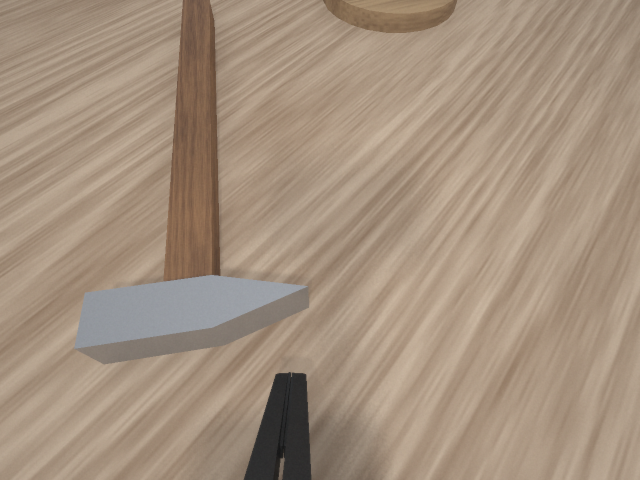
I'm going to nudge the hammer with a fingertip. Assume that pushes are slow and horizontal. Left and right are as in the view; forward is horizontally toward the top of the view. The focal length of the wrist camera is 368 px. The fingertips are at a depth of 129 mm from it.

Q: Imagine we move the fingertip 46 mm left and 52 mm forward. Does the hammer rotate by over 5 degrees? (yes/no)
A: yes

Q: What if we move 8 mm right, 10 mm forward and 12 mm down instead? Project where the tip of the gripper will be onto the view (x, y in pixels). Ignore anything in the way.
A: (315, 357)
